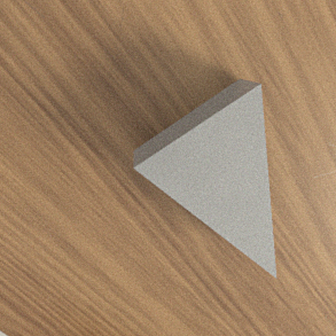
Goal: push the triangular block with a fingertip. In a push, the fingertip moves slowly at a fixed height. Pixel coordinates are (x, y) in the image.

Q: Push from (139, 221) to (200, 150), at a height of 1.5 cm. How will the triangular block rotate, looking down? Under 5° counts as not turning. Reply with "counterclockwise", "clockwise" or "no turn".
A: clockwise
